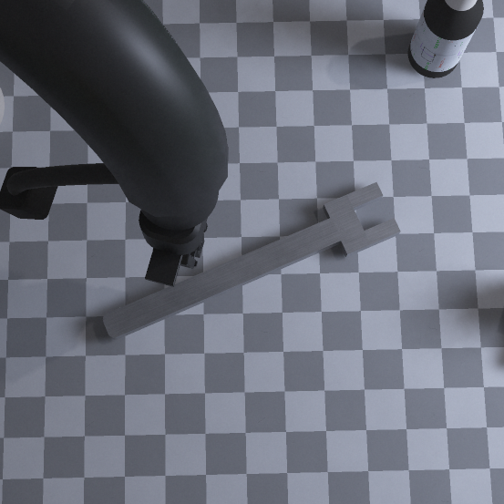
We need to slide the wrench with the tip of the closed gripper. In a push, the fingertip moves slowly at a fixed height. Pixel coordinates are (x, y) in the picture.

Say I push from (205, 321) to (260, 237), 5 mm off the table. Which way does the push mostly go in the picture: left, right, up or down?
up

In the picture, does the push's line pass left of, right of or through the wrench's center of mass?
Left of it

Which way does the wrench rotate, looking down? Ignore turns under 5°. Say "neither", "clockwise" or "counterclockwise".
clockwise
